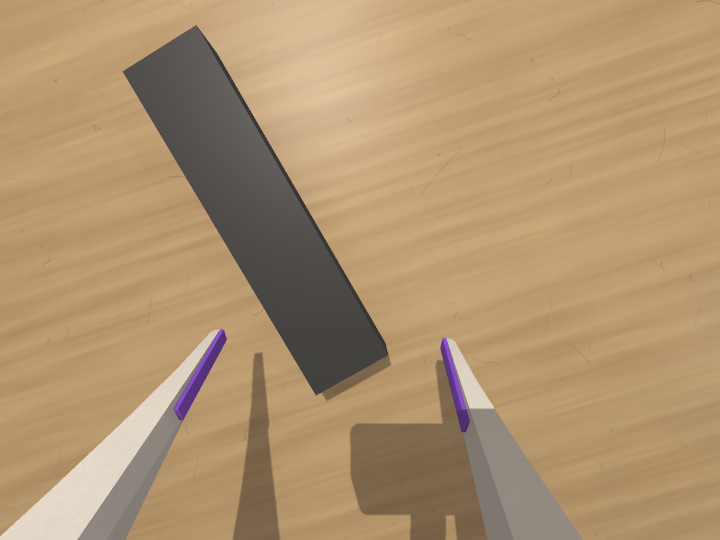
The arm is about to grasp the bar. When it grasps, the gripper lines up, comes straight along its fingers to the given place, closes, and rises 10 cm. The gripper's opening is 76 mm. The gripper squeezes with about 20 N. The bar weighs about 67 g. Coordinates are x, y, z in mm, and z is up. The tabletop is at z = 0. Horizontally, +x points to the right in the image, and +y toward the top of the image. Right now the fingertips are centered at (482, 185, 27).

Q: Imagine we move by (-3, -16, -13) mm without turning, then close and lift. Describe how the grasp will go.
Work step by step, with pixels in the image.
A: Open fingertips: (233, 366) and (424, 373)
Their height above the table: 14 mm
Way in: clear.
The fingers overlap it by 3 mm from their tips.
They meet a corner or a slope.
That's too steep for friction to hold.
Answer: It slips out as the fingers close.

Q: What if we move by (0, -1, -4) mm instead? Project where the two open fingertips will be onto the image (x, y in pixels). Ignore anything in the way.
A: (230, 332) and (438, 340)

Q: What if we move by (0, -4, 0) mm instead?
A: (226, 345) and (440, 353)

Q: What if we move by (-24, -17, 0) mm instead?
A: (159, 380) and (371, 389)

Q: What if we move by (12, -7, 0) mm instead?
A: (259, 354) and (474, 362)
